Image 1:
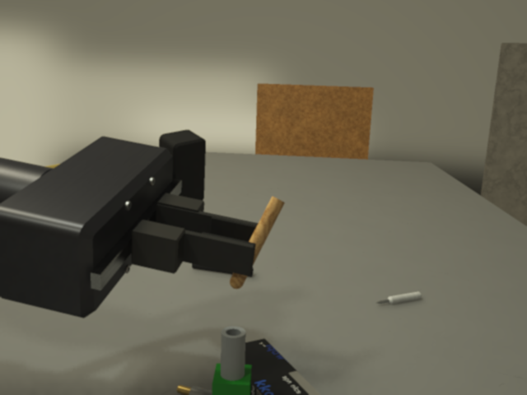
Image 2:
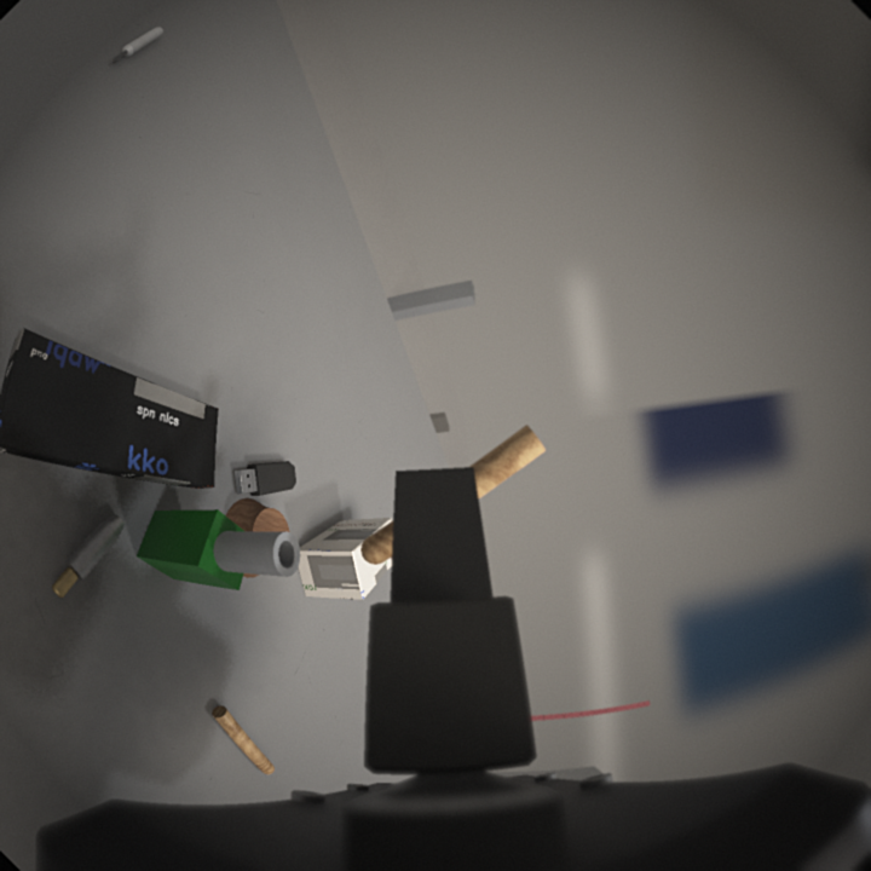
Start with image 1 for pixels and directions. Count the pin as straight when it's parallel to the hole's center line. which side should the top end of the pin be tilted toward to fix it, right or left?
left
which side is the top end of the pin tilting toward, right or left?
right
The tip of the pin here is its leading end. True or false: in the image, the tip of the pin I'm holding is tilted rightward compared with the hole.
False
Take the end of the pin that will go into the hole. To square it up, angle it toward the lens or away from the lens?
Away from the lens
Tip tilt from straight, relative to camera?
15° toward the camera.
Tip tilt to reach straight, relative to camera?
15° away from the camera.
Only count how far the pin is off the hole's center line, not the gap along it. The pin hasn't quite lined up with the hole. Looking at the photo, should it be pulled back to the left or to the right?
It should be pulled back to the right.
